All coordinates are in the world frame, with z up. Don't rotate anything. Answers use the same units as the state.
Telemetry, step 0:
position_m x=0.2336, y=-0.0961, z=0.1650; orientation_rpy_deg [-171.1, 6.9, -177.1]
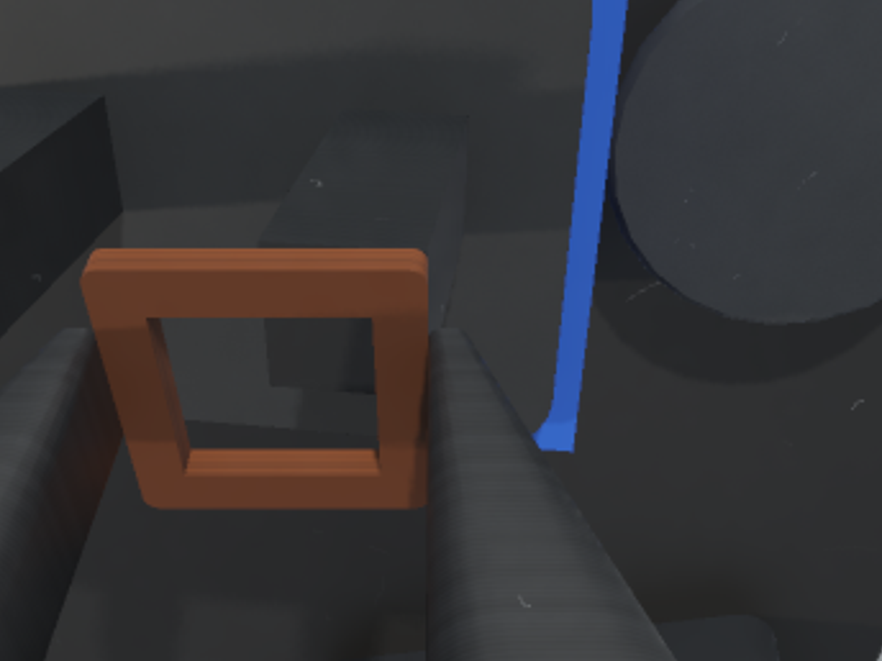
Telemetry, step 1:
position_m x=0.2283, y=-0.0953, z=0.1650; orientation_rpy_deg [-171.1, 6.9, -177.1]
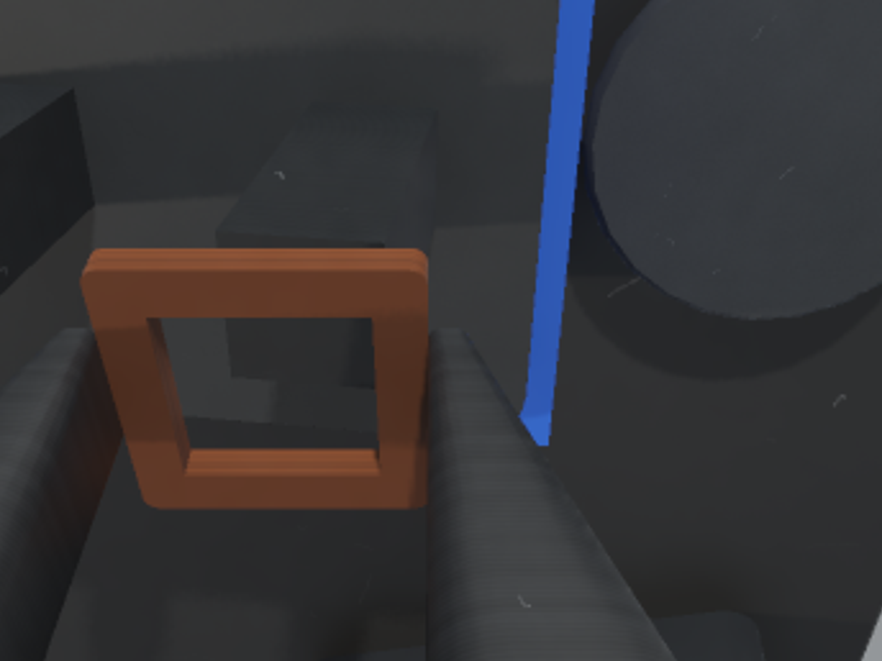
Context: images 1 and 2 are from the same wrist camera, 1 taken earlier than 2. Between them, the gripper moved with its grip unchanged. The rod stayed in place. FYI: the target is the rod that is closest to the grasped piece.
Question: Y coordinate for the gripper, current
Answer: -0.0953 m
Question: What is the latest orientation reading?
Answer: [-171.1, 6.9, -177.1]
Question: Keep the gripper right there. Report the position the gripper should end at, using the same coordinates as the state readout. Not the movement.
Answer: x=0.2283, y=-0.0953, z=0.1650
